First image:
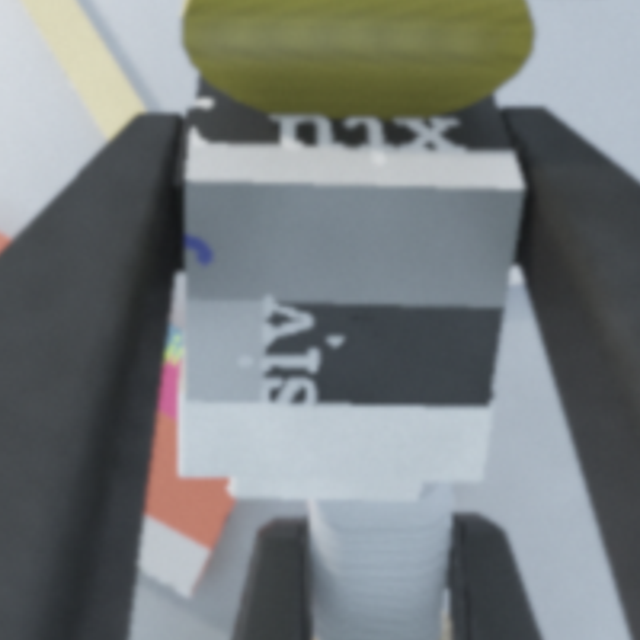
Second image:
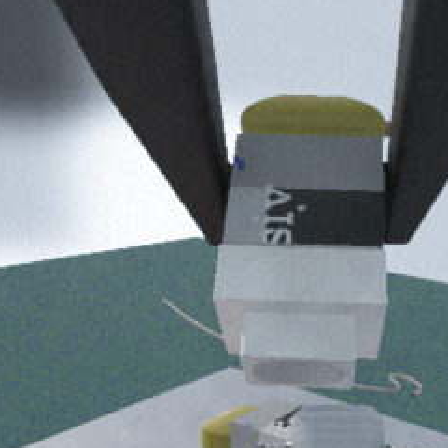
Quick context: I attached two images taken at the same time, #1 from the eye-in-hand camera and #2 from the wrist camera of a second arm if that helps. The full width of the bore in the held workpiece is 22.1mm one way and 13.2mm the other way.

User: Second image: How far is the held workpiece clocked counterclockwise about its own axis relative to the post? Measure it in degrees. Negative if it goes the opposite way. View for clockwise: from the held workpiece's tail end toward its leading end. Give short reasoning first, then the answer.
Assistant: Across its leading end, its midline runs from (242, 371) to (354, 375)
Matched to the post, that would run from (242, 371) to (354, 376)
So it's rolled about 1° clockwise
So: -1
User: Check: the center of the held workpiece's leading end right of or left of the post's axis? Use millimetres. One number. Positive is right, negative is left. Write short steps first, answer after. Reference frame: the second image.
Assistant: Leading end at (298, 373), post at (336, 411)
Gap along the axis ≈ 8.6 mm
Pushed straight on, it lands at (298, 408)
Its miss has a component of 38.2 px left
Scale that way ≈ 4.31 px/mm
Offset = 38.2 / 4.31 = 8.9 mm
So: -8.9
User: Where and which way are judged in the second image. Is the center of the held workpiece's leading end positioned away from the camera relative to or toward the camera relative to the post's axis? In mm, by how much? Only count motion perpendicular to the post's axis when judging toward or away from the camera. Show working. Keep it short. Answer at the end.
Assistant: The second image: leading end at (298, 373), post at (336, 411)
The first image: leading end at (322, 448), post at (381, 473)
Let g be the gap along the axis, d the offset away from the second image's camera, and s the offset to the right in the second image
s ≈ -8.9 mm
In the second image it looks 8.9 mm out along the axis: 0.95 g - 0.32 d - 0.01 s = 8.9
In the first image it looks 2.7 mm out along the axis: 0.61 g + 0.79 d + 0.08 s = 2.7
Solving: g = 8.5 mm, d = -2.3 mm
So: 2.3 mm toward
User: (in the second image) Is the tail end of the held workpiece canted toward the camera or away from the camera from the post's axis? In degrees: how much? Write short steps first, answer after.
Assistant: Leading end at (298, 373)
50 mm back along its center line: (308, 203)
If it were straight, that would be at (298, 198)
The difference has a component of 4.2 px away from the camera
At about 2.24 px/mm, that's 4.2 / 2.24 = 1.9 mm
Its tail end leans asin(1.9 / 50) = 2° that way, so its leading end points toward the camera
So: 2° away
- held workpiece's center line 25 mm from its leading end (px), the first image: (332, 315)
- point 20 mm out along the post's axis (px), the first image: (385, 378)
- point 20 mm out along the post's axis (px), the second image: (334, 333)
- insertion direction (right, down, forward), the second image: [0.01, 0.91, -0.42]
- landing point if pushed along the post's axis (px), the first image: (322, 488)
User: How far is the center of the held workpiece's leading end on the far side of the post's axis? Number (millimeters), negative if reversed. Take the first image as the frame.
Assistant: -2.9
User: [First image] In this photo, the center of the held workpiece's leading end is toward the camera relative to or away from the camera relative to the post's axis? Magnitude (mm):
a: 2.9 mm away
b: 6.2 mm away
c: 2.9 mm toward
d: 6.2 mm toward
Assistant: c
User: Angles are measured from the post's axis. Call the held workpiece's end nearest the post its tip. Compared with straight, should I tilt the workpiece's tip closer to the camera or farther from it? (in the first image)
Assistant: Farther from the camera.
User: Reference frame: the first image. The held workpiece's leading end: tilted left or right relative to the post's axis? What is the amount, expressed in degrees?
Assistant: 3° left
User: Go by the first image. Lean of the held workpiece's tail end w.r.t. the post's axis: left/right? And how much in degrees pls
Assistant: 3° right
